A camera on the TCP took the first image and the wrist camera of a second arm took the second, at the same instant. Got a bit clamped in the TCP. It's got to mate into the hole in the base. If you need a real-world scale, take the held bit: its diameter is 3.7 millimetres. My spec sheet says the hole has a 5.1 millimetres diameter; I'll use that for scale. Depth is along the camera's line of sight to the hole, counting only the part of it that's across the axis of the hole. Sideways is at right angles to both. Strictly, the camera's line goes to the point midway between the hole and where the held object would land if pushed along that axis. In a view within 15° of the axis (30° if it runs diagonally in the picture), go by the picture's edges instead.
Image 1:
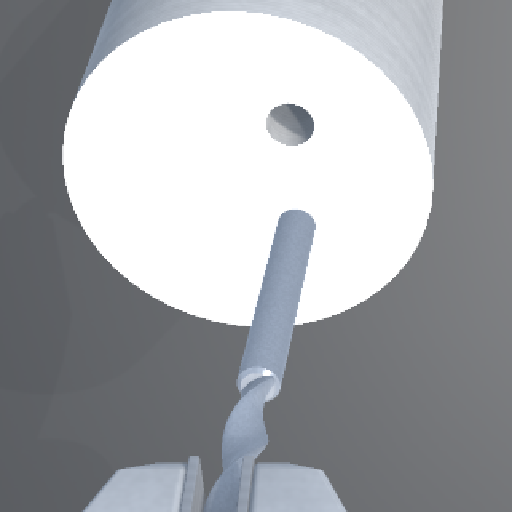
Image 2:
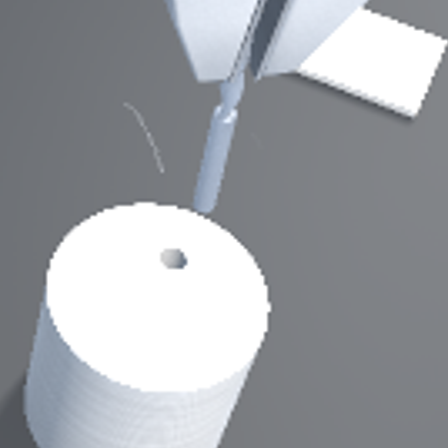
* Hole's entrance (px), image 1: (290, 125)
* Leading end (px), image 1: (297, 223)
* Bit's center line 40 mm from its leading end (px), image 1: (230, 500)
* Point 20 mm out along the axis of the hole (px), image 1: (270, 235)
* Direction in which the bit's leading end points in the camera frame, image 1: [0.06, -0.62, 0.78]
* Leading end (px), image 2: (203, 205)
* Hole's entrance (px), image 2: (173, 259)
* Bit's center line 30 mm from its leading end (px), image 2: (229, 94)
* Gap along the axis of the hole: 17 mm
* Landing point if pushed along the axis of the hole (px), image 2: (186, 259)
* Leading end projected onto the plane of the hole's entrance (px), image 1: (312, 129)

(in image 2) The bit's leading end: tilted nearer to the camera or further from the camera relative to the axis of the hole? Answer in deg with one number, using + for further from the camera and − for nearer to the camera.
-1

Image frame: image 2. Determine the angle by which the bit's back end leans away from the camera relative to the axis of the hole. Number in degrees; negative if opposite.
1

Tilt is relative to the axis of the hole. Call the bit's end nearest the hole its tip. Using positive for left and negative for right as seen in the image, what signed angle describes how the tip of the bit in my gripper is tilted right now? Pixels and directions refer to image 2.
-3°

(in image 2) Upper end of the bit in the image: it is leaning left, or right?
left

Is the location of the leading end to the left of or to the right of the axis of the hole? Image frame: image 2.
Right

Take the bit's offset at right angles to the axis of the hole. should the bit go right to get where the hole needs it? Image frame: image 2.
no

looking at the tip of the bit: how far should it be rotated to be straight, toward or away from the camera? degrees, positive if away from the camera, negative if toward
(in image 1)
-2°

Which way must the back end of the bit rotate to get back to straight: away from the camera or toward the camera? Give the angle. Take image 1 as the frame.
Away from the camera, 2°
